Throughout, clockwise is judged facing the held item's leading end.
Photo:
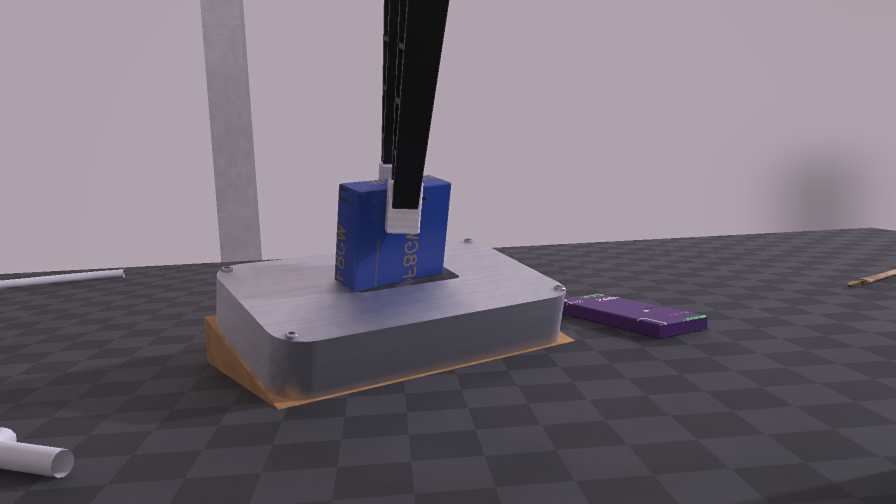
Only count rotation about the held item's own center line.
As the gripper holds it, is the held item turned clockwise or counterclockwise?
Clockwise

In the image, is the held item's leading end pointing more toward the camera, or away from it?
Away
